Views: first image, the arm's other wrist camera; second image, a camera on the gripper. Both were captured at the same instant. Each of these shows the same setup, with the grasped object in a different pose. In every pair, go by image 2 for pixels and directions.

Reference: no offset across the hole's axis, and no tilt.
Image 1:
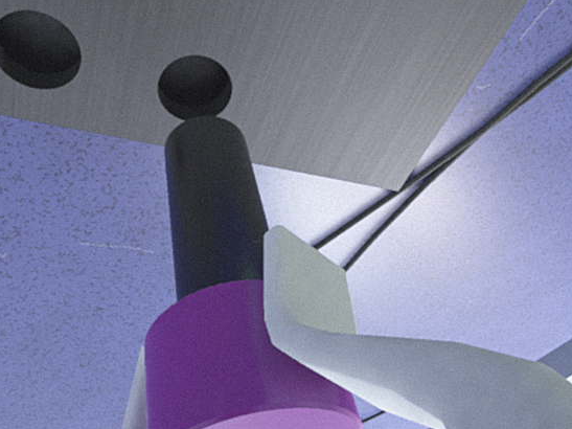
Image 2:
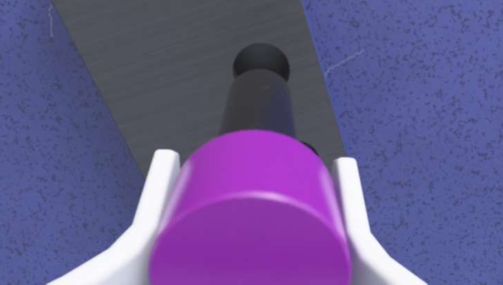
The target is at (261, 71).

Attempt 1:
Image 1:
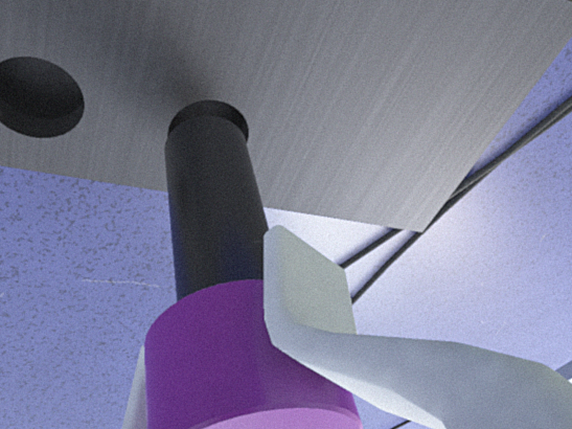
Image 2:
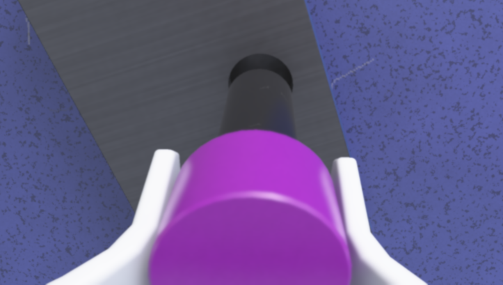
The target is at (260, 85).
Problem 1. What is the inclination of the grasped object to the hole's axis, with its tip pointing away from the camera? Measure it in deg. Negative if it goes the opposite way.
0
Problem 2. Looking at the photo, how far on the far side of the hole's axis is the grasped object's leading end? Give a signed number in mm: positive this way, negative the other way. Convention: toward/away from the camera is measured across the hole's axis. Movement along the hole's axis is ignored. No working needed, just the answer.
2

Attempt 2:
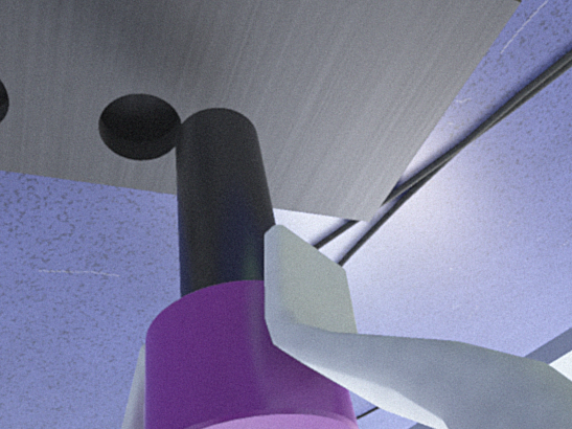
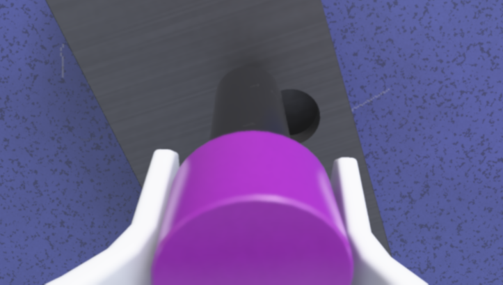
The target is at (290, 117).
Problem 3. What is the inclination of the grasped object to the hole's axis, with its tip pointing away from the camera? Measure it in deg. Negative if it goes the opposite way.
-3
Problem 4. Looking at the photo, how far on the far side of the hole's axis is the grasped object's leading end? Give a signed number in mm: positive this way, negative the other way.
-11

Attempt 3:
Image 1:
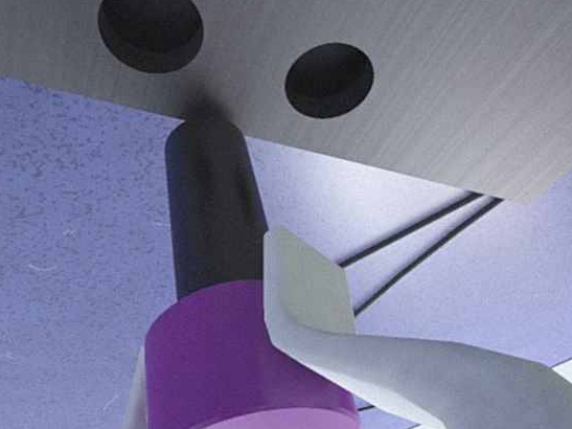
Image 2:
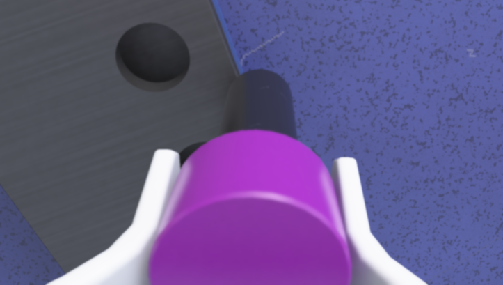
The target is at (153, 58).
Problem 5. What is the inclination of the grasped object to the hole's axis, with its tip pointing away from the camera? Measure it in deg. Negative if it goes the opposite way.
0
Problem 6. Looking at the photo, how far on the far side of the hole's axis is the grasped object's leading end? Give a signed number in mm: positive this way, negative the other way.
12

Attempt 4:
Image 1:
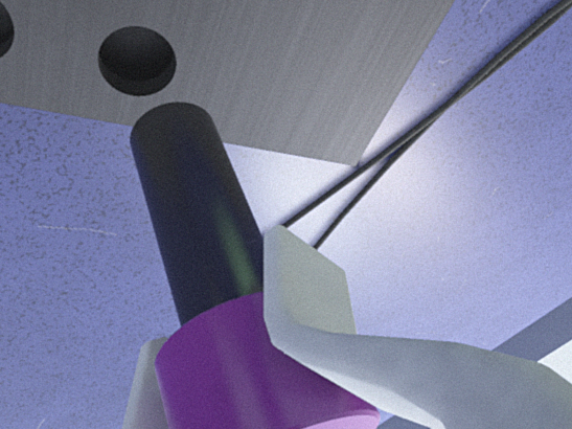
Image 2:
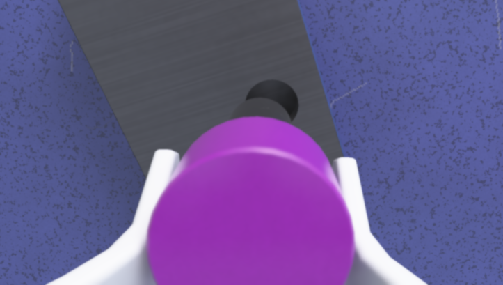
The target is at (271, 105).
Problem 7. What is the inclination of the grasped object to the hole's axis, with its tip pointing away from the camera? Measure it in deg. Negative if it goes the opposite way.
9
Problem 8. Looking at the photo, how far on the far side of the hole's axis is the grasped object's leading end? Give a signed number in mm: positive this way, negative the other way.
-4
